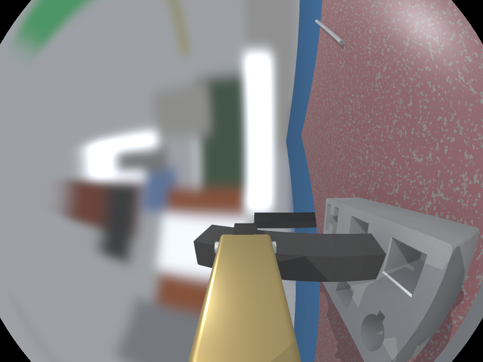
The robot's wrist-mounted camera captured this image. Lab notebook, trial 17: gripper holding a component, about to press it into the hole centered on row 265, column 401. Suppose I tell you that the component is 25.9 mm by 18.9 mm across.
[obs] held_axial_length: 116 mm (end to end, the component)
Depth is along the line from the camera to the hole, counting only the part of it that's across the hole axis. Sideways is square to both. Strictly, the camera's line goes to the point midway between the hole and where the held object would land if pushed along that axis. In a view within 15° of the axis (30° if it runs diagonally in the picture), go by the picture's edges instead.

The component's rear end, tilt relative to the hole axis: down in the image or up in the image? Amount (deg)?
up, 7 degrees

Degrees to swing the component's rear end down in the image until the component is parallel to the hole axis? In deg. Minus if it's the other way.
+7

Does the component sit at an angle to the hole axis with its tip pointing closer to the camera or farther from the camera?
closer

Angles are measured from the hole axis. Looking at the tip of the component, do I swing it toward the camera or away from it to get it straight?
Away

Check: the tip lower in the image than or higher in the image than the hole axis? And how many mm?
higher, 10.4 mm

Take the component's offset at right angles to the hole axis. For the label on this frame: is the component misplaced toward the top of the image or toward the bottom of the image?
Top

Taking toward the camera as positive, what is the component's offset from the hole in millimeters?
-20.3 mm

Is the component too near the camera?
No

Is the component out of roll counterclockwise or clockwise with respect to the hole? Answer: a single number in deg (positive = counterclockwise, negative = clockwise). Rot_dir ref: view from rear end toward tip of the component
-9

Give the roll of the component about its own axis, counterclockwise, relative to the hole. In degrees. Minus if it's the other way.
-9

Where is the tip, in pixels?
[374, 255]

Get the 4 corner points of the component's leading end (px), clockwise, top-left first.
[372, 234], [386, 254], [376, 277], [366, 255]

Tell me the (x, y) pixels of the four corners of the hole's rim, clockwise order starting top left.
[391, 238], [425, 256], [410, 295], [382, 271]

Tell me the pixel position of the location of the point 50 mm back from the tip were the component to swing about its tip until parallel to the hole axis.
[303, 264]

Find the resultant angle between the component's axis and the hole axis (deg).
12 degrees
